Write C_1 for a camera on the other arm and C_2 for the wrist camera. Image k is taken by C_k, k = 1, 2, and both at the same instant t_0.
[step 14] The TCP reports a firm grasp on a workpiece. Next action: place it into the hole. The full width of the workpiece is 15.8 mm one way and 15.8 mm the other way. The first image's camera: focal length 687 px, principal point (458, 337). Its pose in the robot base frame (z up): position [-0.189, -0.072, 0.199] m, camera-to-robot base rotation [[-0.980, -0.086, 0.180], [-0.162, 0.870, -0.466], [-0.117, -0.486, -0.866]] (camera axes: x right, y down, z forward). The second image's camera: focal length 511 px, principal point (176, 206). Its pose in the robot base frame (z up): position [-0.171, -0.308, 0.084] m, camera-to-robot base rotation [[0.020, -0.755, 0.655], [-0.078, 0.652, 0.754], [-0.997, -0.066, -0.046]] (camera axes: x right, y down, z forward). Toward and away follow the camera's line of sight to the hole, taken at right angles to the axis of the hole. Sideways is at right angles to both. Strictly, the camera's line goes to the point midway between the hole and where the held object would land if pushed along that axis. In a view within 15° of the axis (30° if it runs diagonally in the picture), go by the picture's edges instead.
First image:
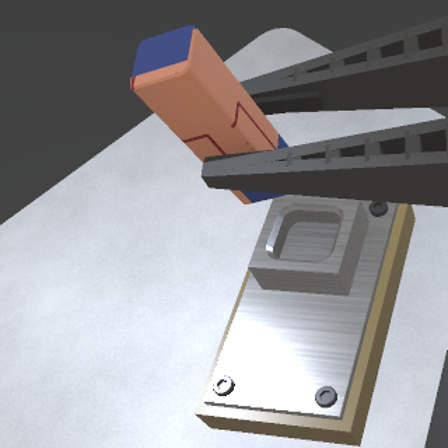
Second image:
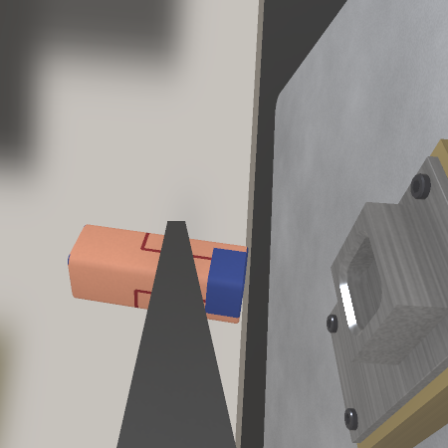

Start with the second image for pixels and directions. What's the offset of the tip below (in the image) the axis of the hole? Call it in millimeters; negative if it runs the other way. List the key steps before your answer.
Tip at (243, 285), hole at (358, 283)
Gap along the axis ≈ 29.7 mm
Pushed straight in, it lands at (353, 291)
Its miss has a component of 8.8 px down in the image
Scale that way ≈ 3.8 px/mm
Offset = 8.8 / 3.8 = 2.3 mm
Final answer: +2.3
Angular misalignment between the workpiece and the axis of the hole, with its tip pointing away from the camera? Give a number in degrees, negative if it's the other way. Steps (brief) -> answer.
If it were straight, the workpiece would be seen about 79° from end-on
It's seen about 89° from end-on
Its rear end leans 89 - 79 = 10° away from the camera, so its tip points toward the camera
Final answer: -10
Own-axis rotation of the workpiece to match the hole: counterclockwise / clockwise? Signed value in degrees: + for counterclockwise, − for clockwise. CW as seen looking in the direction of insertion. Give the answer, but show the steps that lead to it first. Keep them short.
Across its tip, its midline runs from (241, 305) to (246, 265)
Matched to the hole, that would run from (241, 309) to (246, 262)
So it's rolled about 11° counterclockwise
Final answer: -11
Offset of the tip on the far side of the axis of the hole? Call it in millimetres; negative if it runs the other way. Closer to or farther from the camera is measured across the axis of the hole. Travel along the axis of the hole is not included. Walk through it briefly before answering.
The second image: tip at (243, 285), hole at (358, 283)
The first image: tip at (269, 178), hole at (305, 231)
Let g be the gap along the axis, d the offset away from the second image's camera, and s the offset downward in the second image
s ≈ 2.3 mm
In the second image it looks 28.7 mm out along the axis: 0.92 g + 0.38 d = 28.7
In the first image it looks -2.4 mm across the axis (right is positive): -0.94 d + 0.35 s = -2.4
Solving: g = 29.8 mm, d = 3.4 mm
Final answer: +3.4
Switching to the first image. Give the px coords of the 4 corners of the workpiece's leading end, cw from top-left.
(248, 164), (293, 152), (290, 193), (243, 205)
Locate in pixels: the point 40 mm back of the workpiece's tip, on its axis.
(178, 74)
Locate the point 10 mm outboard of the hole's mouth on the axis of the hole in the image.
(295, 211)
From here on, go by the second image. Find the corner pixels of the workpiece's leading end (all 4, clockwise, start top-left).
(248, 246), (244, 285), (238, 324), (243, 284)
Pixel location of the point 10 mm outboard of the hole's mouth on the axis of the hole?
(320, 280)
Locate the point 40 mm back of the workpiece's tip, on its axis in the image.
(99, 263)
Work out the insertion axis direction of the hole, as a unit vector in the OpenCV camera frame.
[1.00, 0.07, 0.05]
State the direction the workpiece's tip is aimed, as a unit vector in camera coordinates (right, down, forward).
[0.98, 0.13, -0.13]
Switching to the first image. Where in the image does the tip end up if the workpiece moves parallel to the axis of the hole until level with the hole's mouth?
(301, 242)
